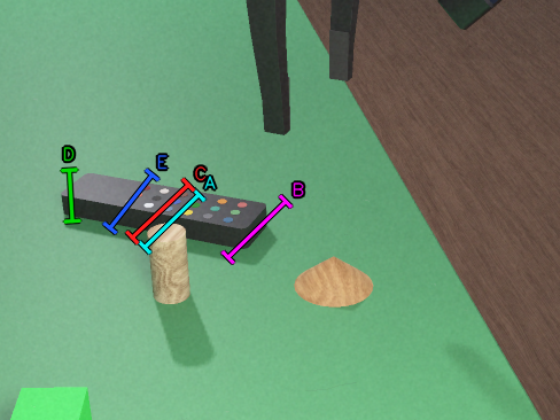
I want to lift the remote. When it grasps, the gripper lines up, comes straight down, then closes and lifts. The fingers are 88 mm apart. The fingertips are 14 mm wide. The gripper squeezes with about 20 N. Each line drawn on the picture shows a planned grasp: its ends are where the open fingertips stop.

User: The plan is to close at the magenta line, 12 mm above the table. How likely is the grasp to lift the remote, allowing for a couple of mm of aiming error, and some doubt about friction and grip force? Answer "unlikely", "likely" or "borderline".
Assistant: unlikely
